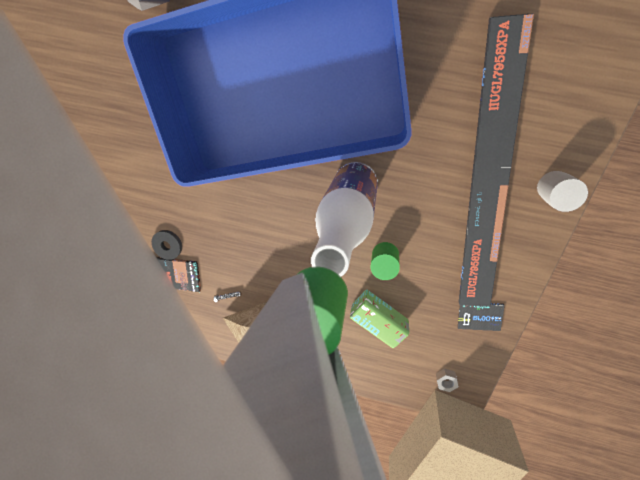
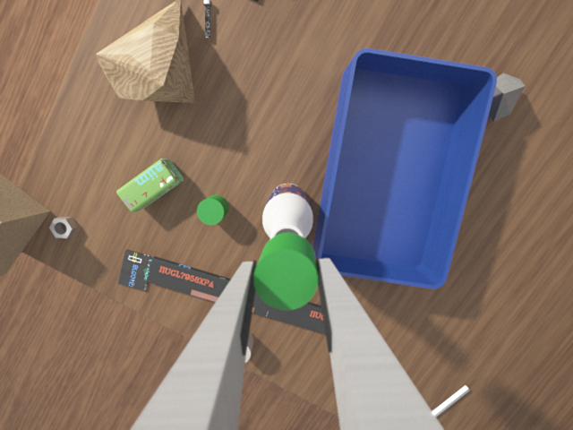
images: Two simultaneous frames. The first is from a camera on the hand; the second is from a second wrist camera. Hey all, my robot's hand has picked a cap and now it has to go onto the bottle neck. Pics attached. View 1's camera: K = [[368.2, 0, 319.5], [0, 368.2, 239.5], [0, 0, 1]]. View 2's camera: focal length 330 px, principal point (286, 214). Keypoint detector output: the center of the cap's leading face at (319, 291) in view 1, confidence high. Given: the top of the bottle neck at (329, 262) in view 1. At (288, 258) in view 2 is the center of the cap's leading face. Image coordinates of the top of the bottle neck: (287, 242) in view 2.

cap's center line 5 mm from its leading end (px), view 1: (317, 299)
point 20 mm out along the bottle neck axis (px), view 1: (321, 287)
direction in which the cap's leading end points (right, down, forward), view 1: [0.16, -0.43, 0.89]
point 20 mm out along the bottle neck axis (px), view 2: (286, 255)
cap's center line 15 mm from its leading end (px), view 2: (286, 272)
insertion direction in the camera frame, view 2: [0.01, -0.18, 0.98]
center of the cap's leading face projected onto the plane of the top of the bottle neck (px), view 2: (288, 242)
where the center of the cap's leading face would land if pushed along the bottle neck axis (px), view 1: (329, 261)
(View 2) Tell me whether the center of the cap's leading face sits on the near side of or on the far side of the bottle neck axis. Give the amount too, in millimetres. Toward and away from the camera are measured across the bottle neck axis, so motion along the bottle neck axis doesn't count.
0.0 mm
